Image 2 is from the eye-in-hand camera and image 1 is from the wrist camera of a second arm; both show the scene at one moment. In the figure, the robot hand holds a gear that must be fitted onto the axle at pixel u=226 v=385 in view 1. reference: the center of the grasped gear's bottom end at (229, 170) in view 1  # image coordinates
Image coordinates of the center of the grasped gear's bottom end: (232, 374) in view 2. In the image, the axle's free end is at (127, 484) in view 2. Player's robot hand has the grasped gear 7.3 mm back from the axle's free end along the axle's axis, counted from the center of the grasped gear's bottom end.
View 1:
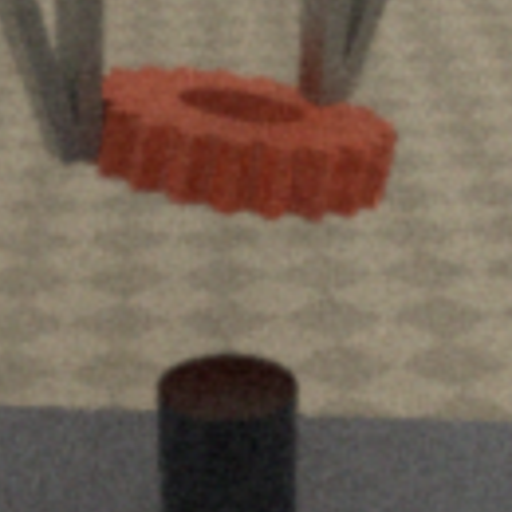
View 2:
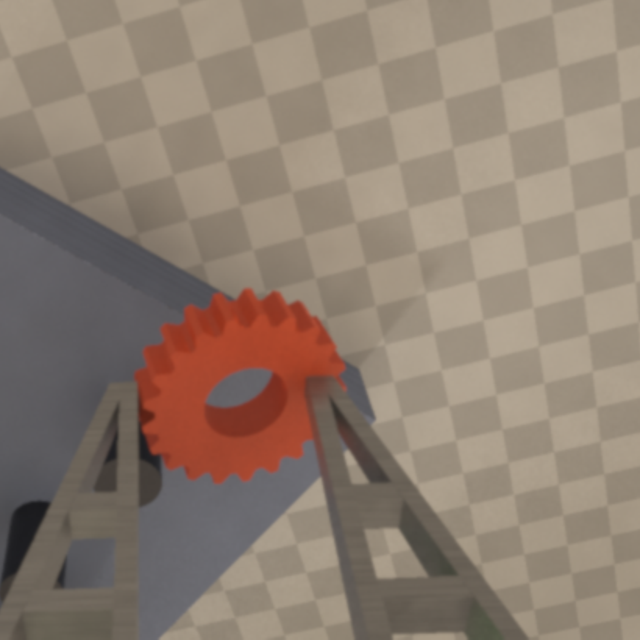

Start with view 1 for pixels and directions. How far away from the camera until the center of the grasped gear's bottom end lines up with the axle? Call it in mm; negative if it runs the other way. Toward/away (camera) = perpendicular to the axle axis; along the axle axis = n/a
-37.9
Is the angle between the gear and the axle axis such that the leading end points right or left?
left
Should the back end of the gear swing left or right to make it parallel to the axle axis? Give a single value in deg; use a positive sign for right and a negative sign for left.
-10.4
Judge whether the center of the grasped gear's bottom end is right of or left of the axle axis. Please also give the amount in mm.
right, 0.4 mm
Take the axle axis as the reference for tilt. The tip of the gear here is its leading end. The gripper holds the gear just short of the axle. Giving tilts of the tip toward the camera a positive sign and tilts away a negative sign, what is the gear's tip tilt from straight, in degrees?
+5.6°
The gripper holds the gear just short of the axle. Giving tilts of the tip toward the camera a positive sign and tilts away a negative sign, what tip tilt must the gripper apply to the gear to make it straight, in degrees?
-5.6°
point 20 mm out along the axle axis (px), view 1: (225, 190)
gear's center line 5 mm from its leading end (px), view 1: (237, 127)
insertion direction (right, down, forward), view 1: [0.06, 0.87, 0.50]
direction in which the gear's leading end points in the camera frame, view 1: [-0.13, 0.90, 0.42]
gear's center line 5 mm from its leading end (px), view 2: (241, 393)
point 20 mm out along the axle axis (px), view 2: (125, 571)
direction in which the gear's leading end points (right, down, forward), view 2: [-0.22, -0.43, 0.88]
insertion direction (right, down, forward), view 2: [-0.02, -0.44, 0.90]
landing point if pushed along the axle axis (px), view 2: (229, 347)
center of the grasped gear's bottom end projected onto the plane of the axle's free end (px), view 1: (229, 230)
